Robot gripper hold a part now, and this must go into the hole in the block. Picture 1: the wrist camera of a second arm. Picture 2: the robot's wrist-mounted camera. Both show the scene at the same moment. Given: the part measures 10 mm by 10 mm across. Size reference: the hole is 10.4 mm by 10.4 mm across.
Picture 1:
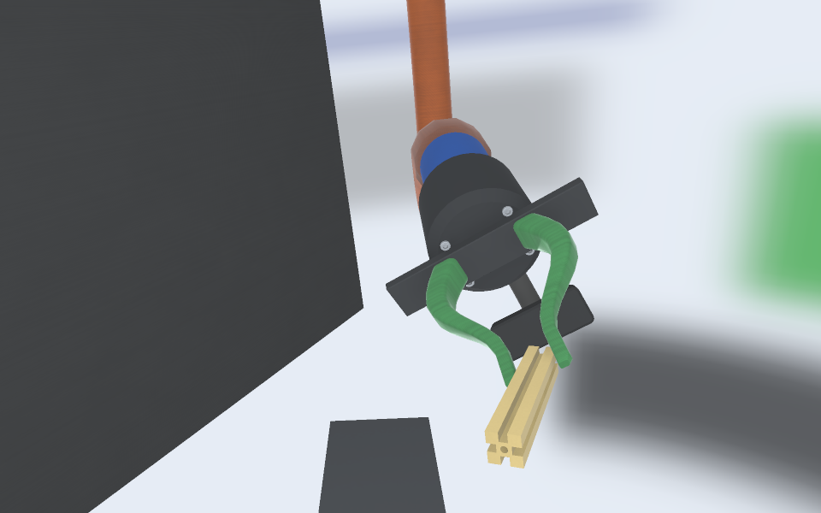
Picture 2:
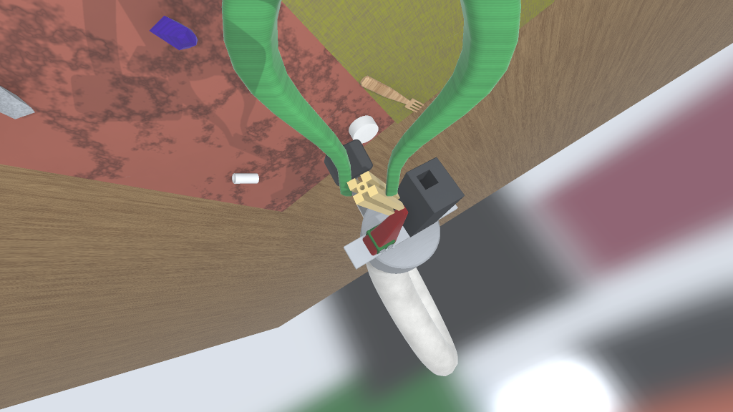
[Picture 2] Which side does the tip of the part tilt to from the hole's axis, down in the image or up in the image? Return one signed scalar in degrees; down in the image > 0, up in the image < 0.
-14
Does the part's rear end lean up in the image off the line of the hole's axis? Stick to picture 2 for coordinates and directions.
No
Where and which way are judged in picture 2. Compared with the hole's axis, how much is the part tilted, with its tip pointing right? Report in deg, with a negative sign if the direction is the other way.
+24
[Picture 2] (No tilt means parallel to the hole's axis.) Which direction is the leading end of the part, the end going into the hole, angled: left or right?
right
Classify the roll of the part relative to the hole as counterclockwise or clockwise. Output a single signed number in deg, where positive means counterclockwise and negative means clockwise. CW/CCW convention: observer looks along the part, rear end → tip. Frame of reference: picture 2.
-8
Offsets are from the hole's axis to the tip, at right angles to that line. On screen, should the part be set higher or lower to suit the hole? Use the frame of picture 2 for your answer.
higher
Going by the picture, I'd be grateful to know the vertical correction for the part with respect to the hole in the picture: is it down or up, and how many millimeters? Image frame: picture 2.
Up, 19.8 mm
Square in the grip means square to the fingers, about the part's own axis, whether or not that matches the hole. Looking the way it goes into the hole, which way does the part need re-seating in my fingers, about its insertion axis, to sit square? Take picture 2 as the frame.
Clockwise
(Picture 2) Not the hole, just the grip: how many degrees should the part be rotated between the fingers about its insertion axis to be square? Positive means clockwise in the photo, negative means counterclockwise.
24°
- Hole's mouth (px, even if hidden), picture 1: (392, 453)
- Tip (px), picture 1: (504, 449)
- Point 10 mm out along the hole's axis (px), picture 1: (391, 430)
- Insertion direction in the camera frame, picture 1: [0.07, 0.28, -0.96]
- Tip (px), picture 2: (393, 204)
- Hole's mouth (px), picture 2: (427, 179)
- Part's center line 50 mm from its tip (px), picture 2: (367, 190)
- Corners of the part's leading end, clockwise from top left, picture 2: (381, 200), (397, 192), (404, 208), (389, 215)
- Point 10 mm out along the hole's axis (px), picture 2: (432, 172)
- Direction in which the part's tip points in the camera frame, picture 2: [0.30, 0.11, 0.95]
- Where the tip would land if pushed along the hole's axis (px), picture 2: (391, 207)
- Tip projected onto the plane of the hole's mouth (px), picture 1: (509, 463)
